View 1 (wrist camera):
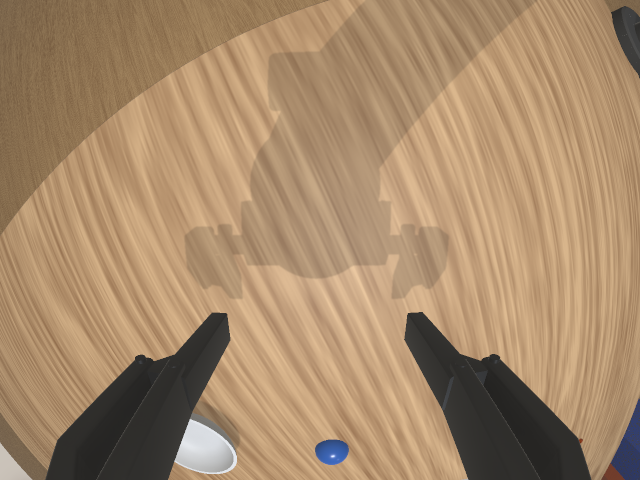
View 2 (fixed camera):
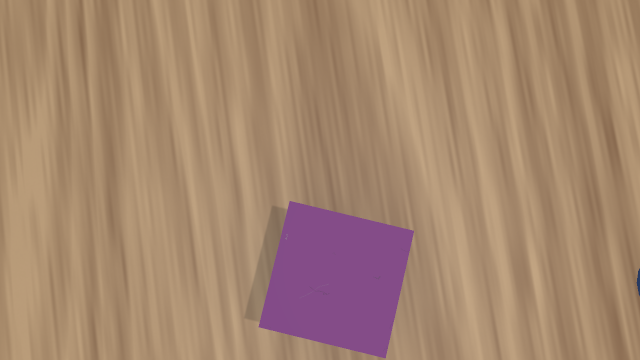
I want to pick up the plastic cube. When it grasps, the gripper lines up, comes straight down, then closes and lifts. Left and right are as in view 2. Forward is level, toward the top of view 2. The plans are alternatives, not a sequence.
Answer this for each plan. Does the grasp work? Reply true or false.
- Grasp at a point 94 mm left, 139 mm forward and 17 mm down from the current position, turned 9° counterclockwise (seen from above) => true
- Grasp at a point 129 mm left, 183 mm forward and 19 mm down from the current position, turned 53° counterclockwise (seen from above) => false
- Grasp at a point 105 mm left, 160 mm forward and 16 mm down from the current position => true
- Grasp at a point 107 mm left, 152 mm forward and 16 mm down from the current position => true
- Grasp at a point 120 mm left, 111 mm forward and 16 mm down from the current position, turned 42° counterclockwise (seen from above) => false
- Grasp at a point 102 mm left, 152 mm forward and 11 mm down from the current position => true
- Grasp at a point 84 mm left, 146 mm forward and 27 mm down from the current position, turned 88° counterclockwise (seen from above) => true
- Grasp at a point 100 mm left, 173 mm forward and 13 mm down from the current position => true
